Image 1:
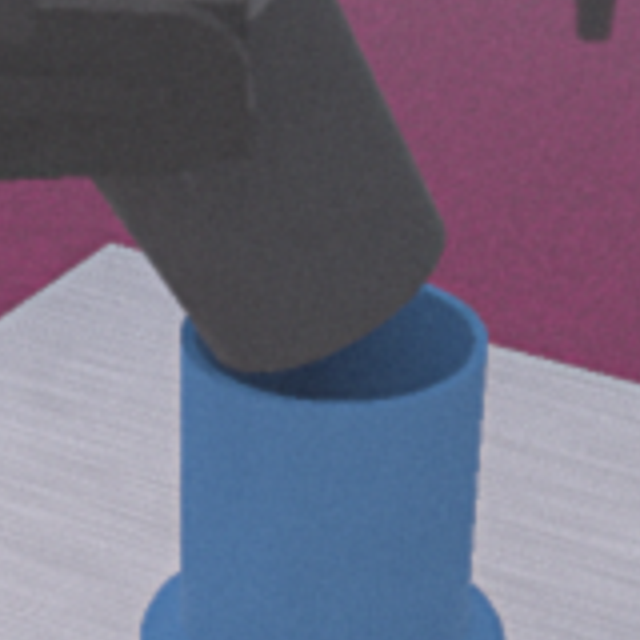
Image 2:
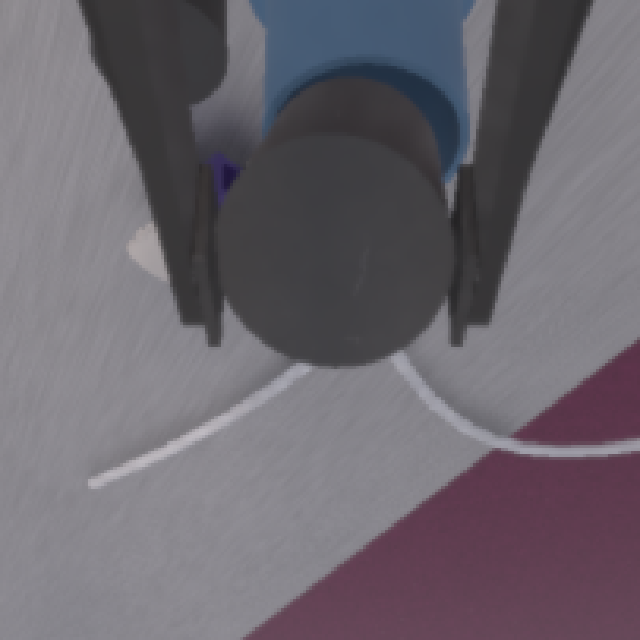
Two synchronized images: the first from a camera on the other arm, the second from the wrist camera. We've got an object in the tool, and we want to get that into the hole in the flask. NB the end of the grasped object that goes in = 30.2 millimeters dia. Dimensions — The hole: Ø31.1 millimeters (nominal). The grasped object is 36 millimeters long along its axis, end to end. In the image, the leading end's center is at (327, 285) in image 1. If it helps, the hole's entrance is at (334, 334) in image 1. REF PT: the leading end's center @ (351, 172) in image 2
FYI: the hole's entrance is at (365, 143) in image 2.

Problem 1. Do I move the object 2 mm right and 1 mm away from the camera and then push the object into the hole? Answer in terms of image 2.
No. Tilt the object's rear end 4° right and 29° away from the camera, pivoting on its leading end. Then make that move, and slide it straight in.

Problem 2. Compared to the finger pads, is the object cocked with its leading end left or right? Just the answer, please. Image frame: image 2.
Right
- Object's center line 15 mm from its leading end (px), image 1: (262, 174)
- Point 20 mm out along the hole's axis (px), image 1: (340, 165)
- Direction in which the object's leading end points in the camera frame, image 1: [0.46, 0.72, 0.52]
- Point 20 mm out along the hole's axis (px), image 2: (367, 240)
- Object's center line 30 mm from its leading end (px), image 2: (336, 243)
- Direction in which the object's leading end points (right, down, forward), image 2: [0.08, -0.62, 0.78]
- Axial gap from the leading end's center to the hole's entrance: 7 mm
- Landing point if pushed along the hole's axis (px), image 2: (351, 138)
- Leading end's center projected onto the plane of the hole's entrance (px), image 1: (325, 343)

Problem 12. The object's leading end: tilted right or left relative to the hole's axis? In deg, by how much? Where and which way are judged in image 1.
Right, 29°
